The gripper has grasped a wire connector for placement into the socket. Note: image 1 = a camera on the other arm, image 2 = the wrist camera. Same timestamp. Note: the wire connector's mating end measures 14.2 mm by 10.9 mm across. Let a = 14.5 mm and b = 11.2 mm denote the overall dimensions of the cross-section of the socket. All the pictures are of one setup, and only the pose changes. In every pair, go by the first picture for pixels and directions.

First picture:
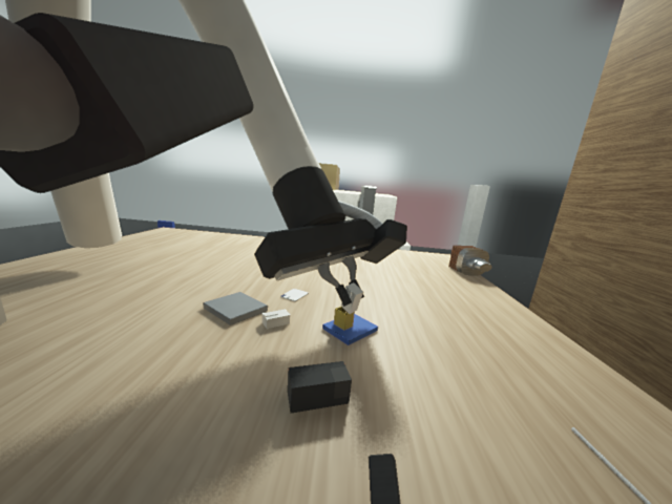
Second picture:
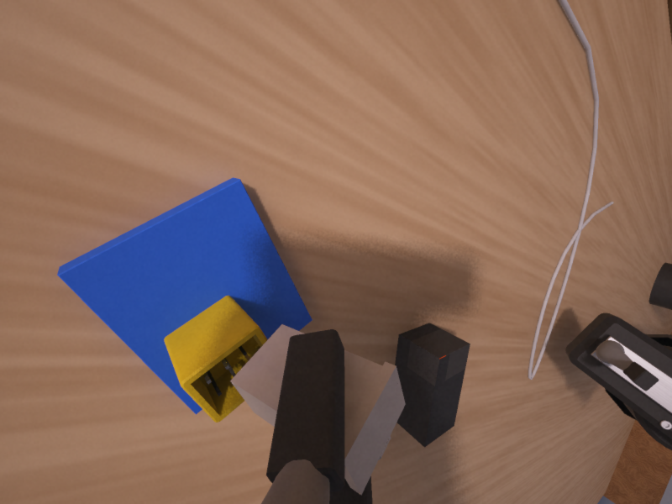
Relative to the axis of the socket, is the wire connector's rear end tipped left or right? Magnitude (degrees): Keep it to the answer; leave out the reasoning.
right, 8.7°
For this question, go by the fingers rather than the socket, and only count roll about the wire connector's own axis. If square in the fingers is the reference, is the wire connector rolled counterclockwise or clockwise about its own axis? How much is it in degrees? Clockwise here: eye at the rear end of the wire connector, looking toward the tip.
clockwise, 1.2°
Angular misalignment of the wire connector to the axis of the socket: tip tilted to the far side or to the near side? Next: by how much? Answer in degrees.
far side, 14.4°
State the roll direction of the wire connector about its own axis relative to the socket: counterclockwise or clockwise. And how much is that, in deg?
clockwise, 1.2°

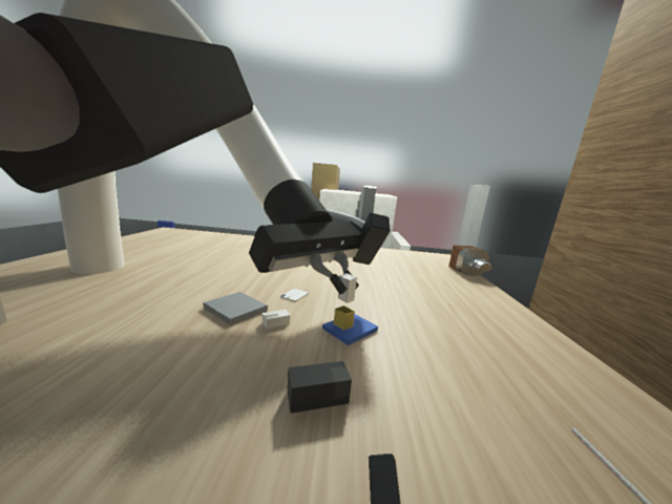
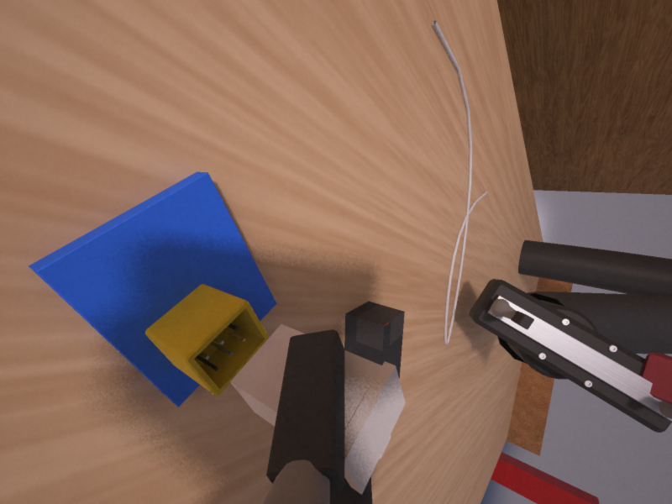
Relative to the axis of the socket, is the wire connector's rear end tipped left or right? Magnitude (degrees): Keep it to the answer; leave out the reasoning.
0.0°
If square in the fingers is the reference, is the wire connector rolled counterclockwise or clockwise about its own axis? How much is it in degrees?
0.0°
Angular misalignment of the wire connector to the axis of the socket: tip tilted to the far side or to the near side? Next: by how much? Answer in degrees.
0.0°
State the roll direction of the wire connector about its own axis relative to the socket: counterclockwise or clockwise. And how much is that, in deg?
0.0°

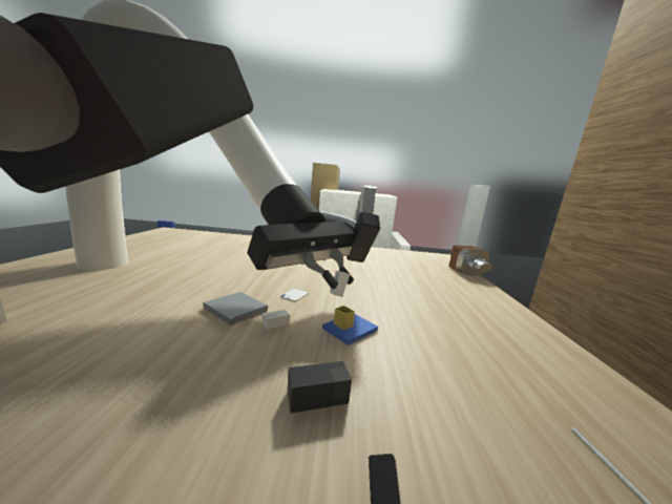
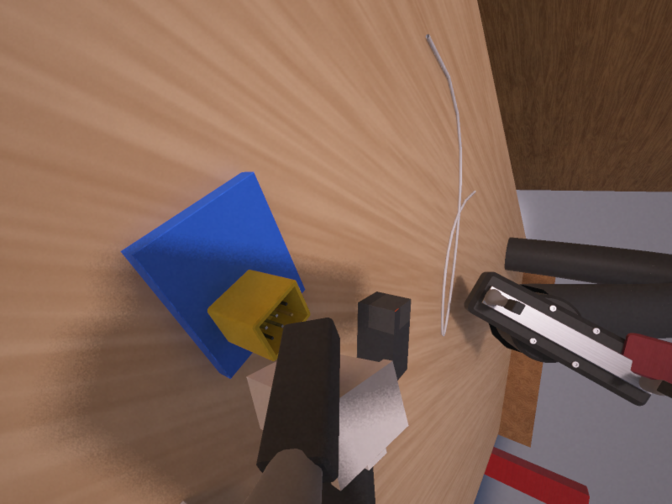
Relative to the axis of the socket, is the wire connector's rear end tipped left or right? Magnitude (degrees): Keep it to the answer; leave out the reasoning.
right, 11.1°
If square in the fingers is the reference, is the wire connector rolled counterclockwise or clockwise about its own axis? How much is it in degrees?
clockwise, 24.2°
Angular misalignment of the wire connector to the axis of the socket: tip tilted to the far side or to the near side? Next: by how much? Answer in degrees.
near side, 18.5°
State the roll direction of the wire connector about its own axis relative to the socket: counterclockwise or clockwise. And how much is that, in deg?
clockwise, 25.1°

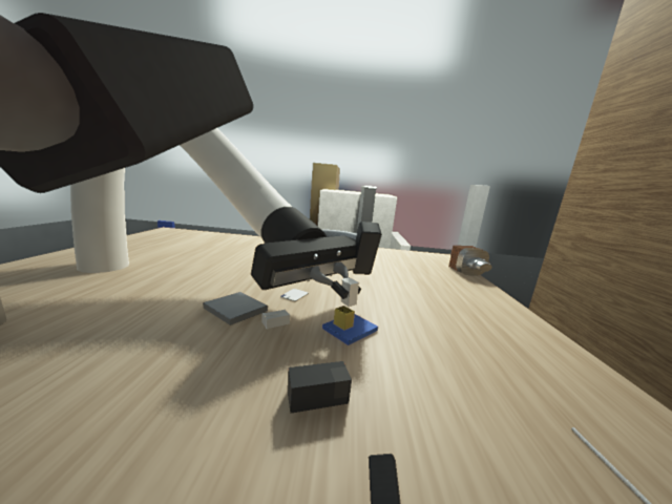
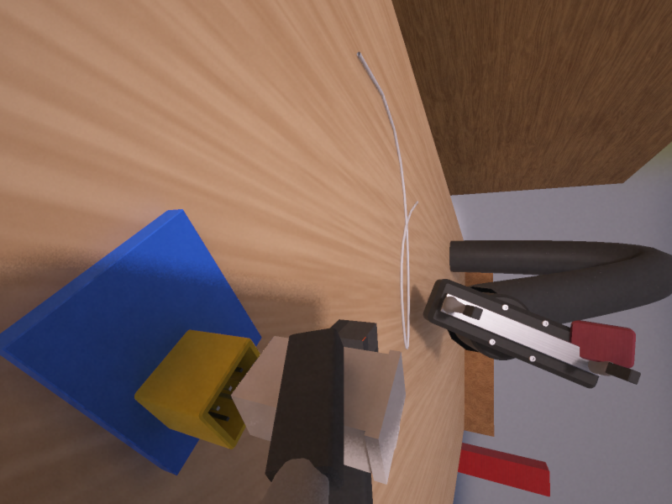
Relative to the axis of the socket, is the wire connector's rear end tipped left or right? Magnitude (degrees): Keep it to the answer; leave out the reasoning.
left, 1.4°
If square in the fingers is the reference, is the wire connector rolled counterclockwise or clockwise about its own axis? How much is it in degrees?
clockwise, 8.7°
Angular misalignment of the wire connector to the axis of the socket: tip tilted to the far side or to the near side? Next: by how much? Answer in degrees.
far side, 1.8°
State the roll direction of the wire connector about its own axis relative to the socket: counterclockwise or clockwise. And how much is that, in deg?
clockwise, 8.7°

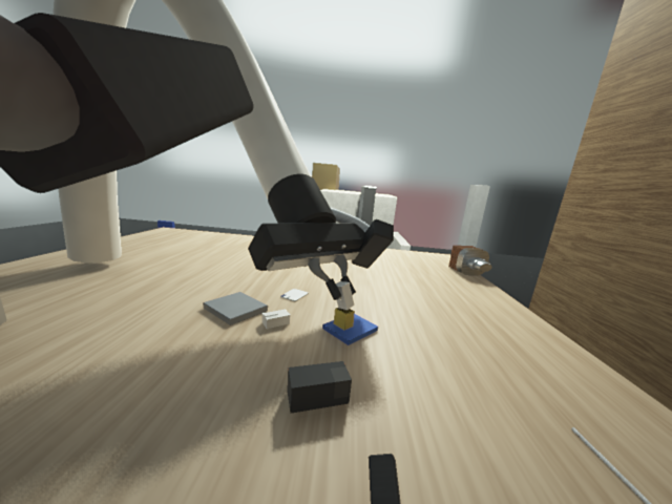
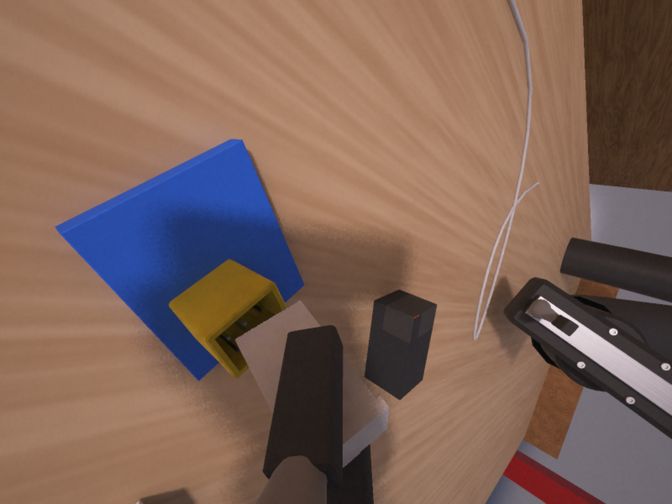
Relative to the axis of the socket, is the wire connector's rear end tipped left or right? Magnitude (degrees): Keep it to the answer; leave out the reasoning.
left, 19.2°
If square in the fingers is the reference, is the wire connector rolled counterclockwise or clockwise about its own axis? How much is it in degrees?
clockwise, 2.2°
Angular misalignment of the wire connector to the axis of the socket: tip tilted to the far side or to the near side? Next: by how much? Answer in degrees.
near side, 1.2°
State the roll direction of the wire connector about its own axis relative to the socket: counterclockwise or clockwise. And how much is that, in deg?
clockwise, 0.9°
